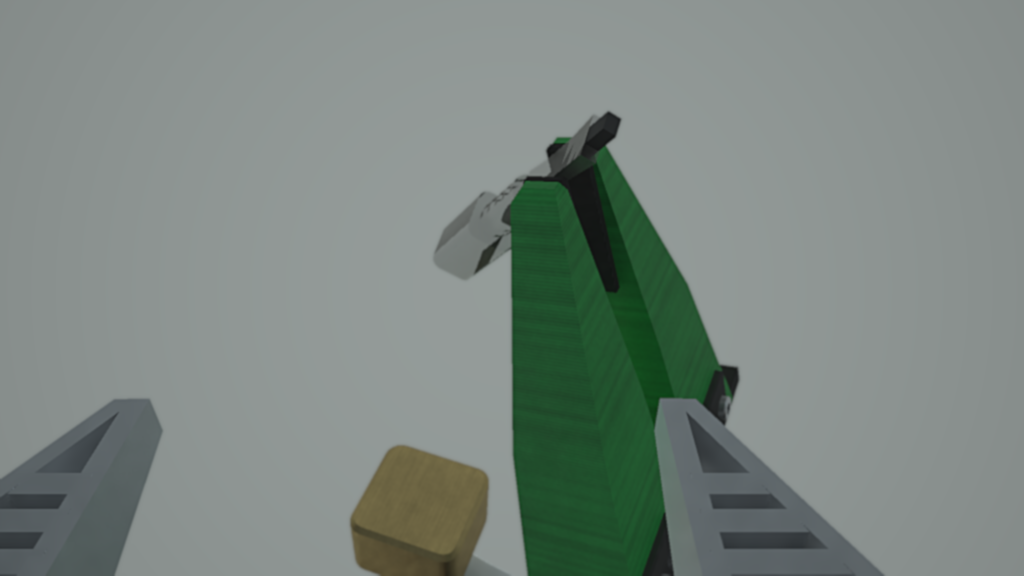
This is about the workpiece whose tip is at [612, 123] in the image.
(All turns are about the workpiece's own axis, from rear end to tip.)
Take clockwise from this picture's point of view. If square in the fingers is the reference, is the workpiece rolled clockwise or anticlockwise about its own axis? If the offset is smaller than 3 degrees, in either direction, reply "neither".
Anticlockwise
